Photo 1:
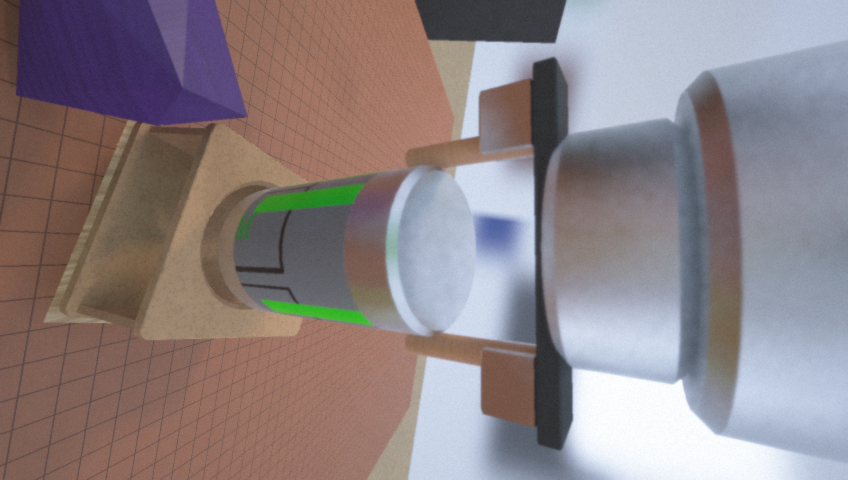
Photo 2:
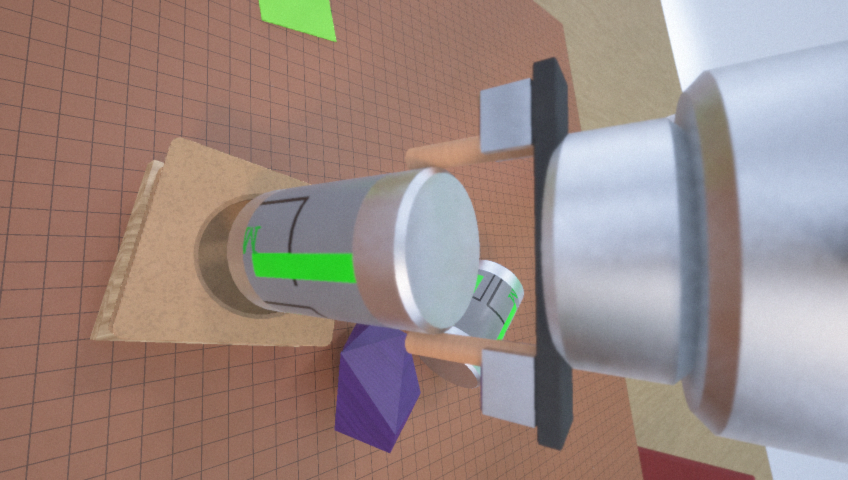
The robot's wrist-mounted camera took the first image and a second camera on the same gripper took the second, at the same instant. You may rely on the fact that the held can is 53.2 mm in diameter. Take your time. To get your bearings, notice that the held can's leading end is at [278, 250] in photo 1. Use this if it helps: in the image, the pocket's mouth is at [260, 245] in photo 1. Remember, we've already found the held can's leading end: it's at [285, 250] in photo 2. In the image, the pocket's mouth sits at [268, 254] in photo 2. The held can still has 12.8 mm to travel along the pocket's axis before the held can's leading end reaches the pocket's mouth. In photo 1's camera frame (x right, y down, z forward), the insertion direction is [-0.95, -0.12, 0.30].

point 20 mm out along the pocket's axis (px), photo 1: [296, 251]
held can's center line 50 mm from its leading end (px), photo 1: [364, 250]
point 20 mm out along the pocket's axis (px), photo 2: [285, 248]
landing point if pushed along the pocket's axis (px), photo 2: [274, 253]
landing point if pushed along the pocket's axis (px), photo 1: [255, 246]
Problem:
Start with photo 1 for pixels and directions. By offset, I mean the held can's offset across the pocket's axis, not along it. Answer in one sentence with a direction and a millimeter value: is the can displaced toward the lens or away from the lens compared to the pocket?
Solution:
It is displaced 2.8 mm toward the lens.
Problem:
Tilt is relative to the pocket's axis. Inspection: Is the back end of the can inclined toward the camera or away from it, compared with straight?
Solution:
The back end is inclined 15° toward the camera.
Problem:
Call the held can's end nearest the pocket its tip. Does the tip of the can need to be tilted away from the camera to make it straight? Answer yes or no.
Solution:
no
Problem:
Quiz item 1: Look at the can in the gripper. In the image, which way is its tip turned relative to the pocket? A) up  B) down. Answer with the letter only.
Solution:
B
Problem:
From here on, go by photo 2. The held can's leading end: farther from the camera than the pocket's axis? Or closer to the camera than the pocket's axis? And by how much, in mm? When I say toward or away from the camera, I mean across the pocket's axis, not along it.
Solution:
farther, 2.8 mm
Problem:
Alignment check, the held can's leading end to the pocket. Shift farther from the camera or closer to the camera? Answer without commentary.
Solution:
closer
